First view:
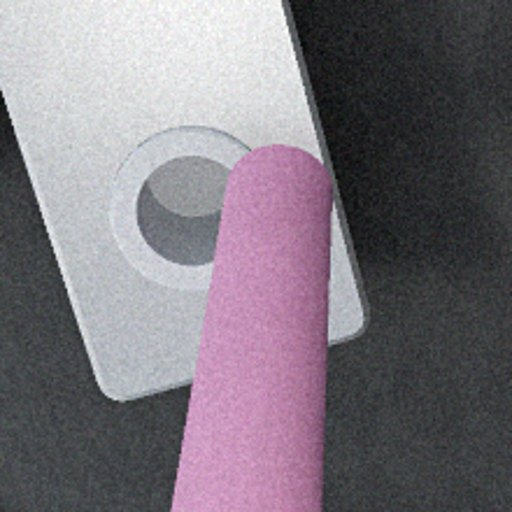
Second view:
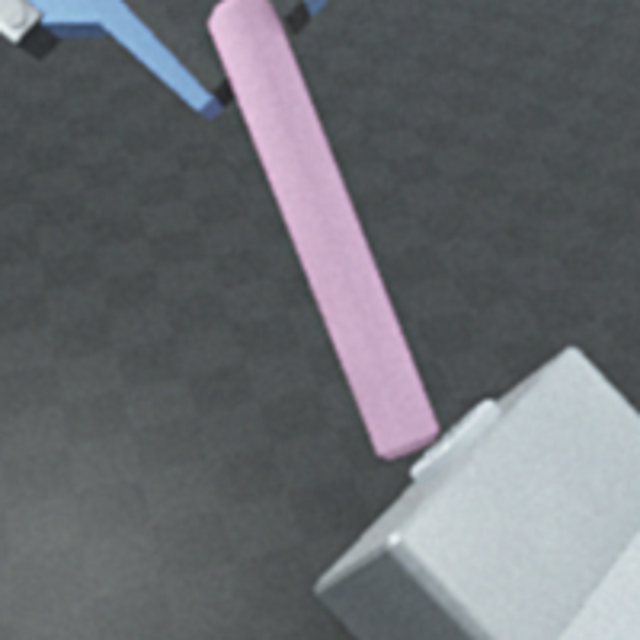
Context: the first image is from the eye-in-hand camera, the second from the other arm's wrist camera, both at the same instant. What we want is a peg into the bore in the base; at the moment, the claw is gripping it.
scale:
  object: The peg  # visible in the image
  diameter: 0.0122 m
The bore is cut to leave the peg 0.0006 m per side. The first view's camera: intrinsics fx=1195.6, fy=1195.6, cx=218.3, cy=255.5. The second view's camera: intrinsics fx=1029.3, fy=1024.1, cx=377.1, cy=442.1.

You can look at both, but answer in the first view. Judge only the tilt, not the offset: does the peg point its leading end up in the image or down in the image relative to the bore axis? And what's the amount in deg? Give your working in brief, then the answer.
Leading end at [280, 184]
30 mm back along its center line: [263, 349]
If it were straight, that would be at [301, 246]
The difference has a component of 110.1 px down in the image
At about 10.28 px/mm, that's 110.1 / 10.28 = 10.7 mm
Its rear end leans asin(10.7 / 30) = 21° that way, so its leading end points up in the image
Answer: up, 21 deg
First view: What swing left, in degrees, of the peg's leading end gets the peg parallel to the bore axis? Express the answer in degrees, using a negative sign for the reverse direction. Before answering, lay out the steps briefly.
Leading end at [280, 184]
30 mm back along its center line: [263, 349]
If it were straight, that would be at [301, 246]
The difference has a component of 35.0 px left
At about 10.7 px/mm, that's 35.0 / 10.7 = 3.3 mm
Its rear end leans asin(3.3 / 30) = 6° that way, so its leading end points right
Answer: 6
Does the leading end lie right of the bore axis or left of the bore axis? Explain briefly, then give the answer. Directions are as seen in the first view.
Leading end at [280, 184], bore at [192, 211]
Gap along the axis ≈ 2.6 mm
Pushed straight in, it lands at [278, 179]
Its miss has a component of 86.4 px right
Scale that way ≈ 8.46 px/mm
Offset = 86.4 / 8.46 = 10.2 mm
Answer: right
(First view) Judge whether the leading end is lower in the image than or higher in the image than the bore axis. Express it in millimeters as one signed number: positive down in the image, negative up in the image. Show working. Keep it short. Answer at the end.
Leading end at [280, 184], bore at [192, 211]
Gap along the axis ≈ 2.6 mm
Pushed straight in, it lands at [278, 179]
Its miss has a component of 31.5 px up in the image
Scale that way ≈ 8.31 px/mm
Offset = 31.5 / 8.31 = 3.8 mm
Answer: -3.8
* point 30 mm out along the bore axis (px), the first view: [190, 278]
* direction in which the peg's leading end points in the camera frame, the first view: [0.10, -0.58, 0.81]
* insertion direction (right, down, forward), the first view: [-0.01, -0.25, 0.97]
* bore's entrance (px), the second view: [449, 436]
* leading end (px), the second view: [411, 449]
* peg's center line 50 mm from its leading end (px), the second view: [314, 201]
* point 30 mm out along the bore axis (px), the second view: [335, 315]
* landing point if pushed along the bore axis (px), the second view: [420, 459]
